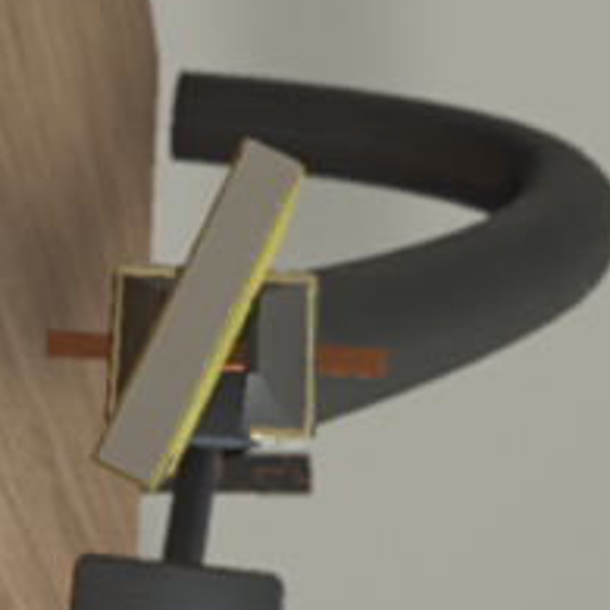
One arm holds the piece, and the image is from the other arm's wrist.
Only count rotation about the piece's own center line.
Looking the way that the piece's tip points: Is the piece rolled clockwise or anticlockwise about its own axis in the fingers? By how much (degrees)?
anticlockwise, 23°

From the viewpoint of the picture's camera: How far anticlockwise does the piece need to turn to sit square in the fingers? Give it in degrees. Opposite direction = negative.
23

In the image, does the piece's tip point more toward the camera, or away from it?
toward

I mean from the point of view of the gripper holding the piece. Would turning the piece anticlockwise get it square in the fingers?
no
